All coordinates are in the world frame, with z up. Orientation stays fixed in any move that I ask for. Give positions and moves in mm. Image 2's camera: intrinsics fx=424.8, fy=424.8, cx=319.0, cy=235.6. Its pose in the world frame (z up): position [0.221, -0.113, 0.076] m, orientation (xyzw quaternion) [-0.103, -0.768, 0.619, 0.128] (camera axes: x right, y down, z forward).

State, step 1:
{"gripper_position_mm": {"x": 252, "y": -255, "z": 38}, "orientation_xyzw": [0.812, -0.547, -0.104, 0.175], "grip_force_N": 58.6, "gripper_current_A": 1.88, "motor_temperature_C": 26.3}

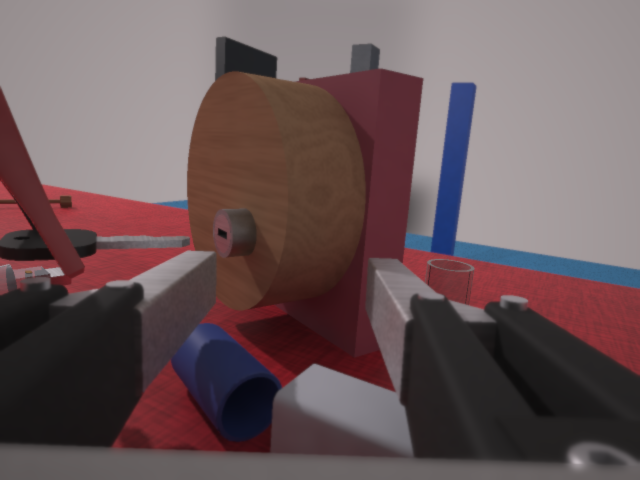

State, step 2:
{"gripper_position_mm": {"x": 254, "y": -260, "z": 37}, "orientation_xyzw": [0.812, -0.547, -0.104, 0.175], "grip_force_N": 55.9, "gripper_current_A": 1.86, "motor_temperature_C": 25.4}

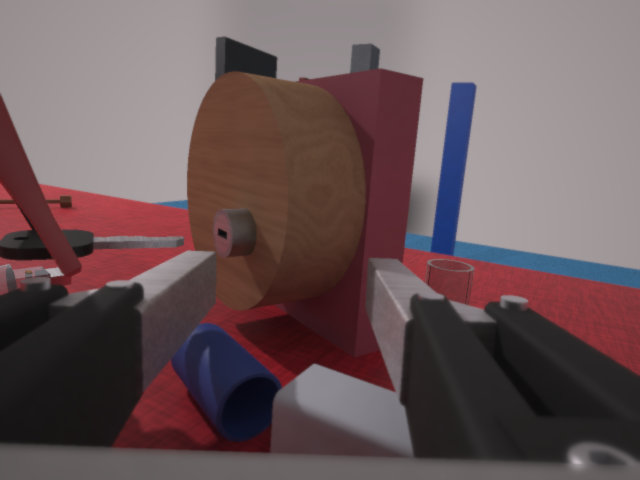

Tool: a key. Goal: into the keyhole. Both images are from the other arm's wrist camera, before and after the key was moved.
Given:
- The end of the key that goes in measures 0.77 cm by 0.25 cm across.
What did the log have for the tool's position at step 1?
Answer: {"x": 252, "y": -255, "z": 38}

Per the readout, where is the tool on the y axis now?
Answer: -260 mm
